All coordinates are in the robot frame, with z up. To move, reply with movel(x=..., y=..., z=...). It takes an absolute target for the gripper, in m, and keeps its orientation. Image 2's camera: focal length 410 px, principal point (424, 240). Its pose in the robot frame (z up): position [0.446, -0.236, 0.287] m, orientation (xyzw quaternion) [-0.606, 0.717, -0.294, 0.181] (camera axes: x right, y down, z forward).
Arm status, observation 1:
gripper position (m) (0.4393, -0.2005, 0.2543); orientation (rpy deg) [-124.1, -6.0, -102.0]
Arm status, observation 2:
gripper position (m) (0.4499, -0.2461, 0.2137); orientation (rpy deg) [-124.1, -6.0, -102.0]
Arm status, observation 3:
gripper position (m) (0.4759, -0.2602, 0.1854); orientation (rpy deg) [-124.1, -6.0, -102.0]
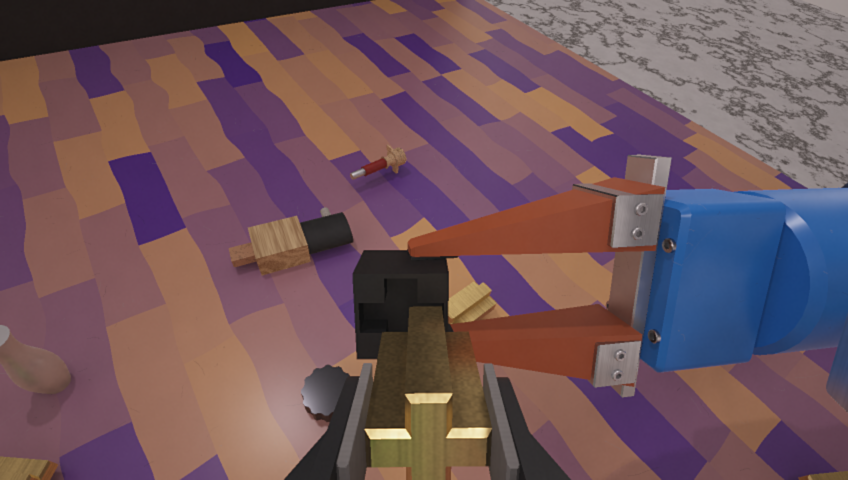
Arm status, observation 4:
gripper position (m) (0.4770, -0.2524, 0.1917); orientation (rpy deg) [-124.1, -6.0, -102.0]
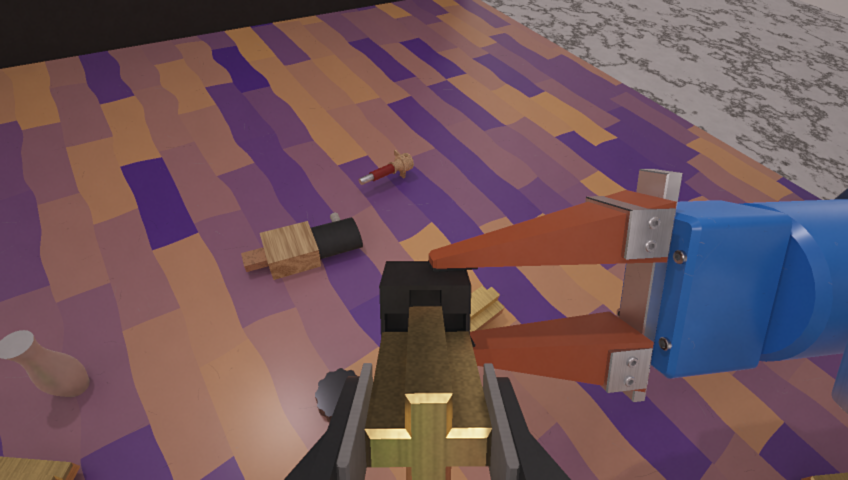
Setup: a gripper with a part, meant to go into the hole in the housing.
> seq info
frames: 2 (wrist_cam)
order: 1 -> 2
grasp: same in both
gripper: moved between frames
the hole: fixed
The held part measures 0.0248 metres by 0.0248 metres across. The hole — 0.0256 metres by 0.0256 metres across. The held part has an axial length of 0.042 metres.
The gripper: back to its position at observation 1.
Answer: movel(x=0.4393, y=-0.2005, z=0.2543)
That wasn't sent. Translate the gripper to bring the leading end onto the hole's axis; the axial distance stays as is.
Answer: movel(x=0.4769, y=-0.2524, z=0.1916)
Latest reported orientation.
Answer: [-124.1, -6.0, -102.0]
